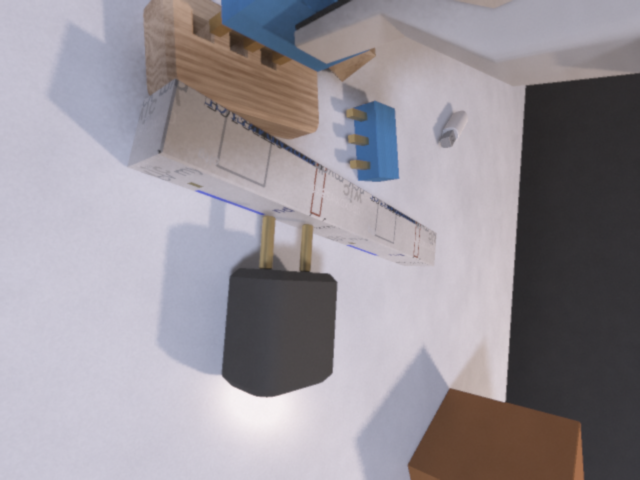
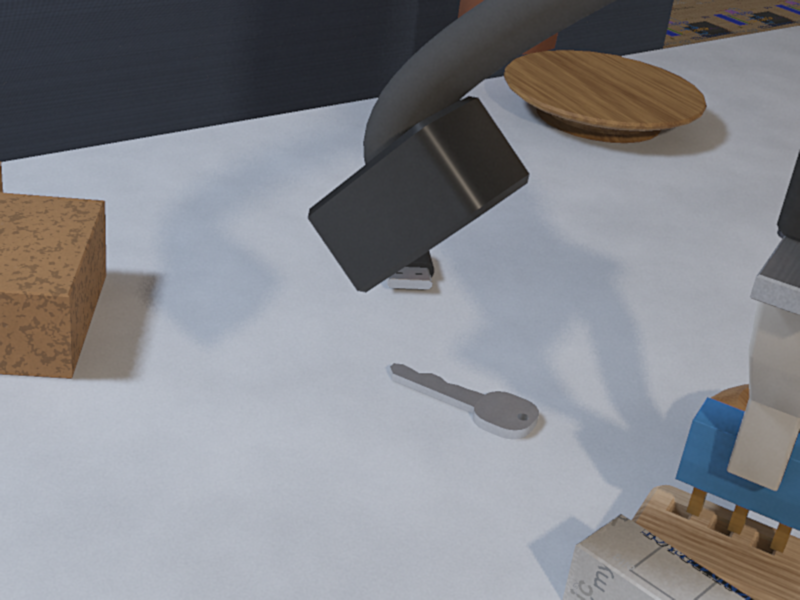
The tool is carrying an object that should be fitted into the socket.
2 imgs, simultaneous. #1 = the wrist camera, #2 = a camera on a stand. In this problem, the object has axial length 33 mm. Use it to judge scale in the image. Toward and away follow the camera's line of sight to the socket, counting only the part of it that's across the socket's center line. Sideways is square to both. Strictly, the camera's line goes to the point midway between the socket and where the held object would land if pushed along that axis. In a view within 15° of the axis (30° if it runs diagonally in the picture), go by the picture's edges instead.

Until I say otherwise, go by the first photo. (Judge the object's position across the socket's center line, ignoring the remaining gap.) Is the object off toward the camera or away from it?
away
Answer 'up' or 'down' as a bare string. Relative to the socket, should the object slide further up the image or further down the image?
up
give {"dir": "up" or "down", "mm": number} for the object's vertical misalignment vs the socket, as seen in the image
{"dir": "down", "mm": 1.8}
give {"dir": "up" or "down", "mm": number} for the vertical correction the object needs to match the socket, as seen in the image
{"dir": "up", "mm": 1.8}
